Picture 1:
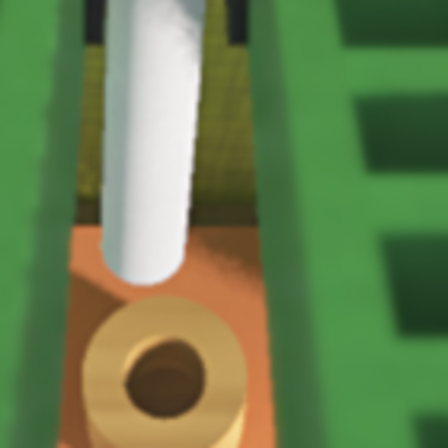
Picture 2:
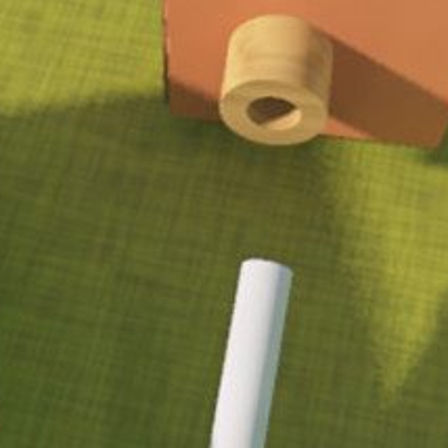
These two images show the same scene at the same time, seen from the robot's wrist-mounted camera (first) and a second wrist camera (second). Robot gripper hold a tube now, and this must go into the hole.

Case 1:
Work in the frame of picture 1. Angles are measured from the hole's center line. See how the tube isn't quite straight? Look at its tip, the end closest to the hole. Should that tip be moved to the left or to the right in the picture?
Right

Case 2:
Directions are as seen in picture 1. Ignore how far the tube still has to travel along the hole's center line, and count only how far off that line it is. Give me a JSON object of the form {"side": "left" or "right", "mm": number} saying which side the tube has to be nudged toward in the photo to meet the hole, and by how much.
{"side": "right", "mm": 2.4}

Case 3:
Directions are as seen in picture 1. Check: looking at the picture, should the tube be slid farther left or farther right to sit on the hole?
Farther right

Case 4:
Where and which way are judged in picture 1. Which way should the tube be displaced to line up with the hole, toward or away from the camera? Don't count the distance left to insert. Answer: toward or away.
toward

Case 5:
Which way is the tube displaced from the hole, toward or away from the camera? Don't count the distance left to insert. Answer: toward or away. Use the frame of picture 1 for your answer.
away

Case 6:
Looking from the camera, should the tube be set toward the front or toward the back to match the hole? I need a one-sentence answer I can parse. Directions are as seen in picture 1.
It should be set toward the front.

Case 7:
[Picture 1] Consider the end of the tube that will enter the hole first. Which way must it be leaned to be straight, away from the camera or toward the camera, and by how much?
Away from the camera, 11°
